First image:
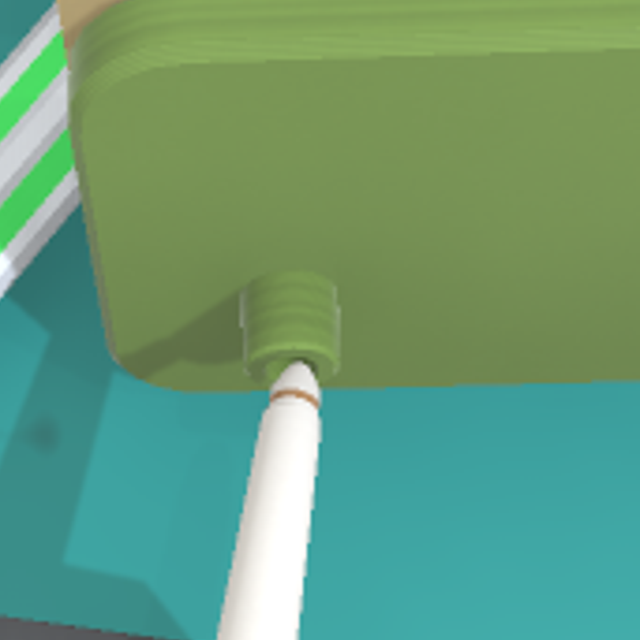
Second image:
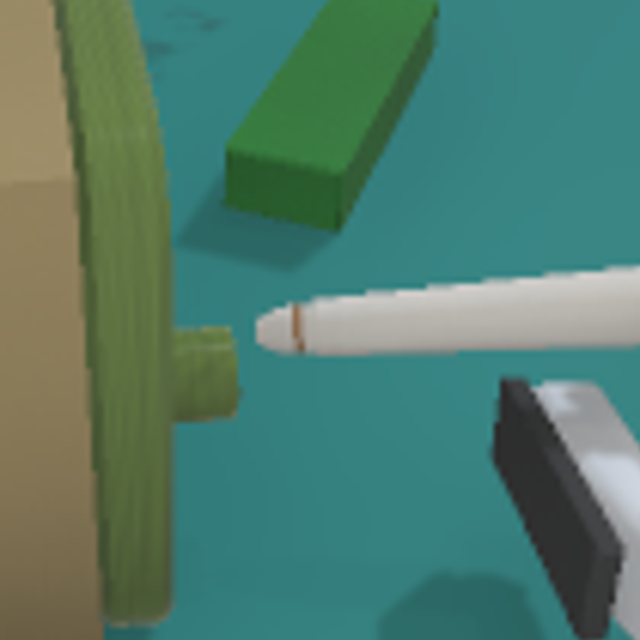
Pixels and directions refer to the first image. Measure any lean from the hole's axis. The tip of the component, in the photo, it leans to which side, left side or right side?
right
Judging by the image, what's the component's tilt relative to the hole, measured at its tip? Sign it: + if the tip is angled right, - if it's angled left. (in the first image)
9°
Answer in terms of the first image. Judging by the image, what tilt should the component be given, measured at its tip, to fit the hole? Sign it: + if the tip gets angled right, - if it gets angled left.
-9°
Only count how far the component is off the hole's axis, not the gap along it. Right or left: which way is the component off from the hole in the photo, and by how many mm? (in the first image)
Right, 0.7 mm
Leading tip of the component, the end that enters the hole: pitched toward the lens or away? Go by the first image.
Away
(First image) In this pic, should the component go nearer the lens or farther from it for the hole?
Farther
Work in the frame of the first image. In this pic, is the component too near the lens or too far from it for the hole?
Too near
